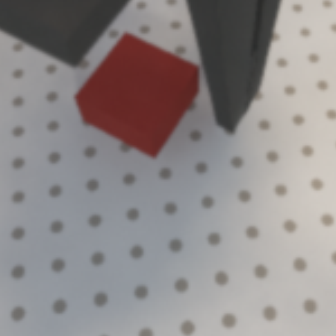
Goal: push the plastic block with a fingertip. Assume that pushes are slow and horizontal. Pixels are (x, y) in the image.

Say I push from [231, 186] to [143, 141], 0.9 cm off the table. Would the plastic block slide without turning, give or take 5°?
No.
